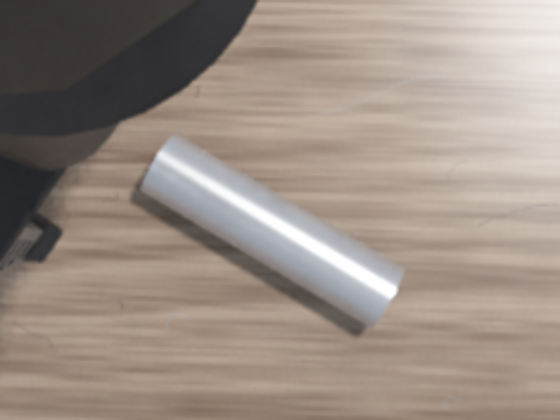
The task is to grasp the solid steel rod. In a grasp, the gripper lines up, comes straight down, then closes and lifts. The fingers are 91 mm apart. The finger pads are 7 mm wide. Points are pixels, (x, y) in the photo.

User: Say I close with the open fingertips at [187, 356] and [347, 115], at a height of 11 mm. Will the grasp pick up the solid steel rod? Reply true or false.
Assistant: true
